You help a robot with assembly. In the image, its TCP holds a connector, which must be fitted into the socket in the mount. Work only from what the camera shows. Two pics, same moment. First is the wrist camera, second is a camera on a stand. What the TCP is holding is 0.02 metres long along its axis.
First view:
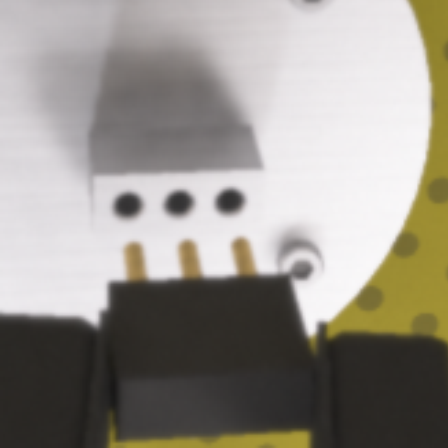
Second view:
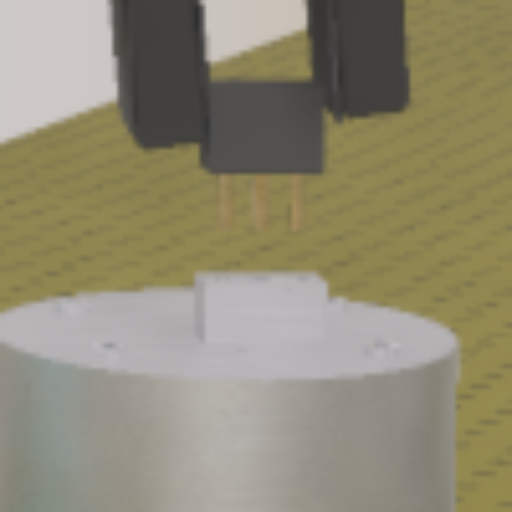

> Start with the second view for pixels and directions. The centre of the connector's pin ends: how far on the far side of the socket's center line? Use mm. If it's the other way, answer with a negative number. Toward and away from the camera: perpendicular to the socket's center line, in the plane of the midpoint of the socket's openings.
0
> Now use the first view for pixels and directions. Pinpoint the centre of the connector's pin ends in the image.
[187, 248]
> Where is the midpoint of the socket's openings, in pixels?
[179, 204]
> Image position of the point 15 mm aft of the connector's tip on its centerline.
[207, 359]
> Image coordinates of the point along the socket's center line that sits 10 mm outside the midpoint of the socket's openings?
[191, 268]
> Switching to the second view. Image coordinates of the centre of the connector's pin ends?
[261, 228]
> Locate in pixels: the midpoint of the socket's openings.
[260, 278]
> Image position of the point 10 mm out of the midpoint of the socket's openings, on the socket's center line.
[261, 207]
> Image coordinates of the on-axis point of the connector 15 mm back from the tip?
[262, 121]
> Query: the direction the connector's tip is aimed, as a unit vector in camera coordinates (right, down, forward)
[-0.01, 1.00, 0.07]
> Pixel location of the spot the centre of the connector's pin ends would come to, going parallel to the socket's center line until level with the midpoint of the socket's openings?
[260, 278]
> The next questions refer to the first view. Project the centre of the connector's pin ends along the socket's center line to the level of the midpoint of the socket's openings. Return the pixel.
[179, 204]
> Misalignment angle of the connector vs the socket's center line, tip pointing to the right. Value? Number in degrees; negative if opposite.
0
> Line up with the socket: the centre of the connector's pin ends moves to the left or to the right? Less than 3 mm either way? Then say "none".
none
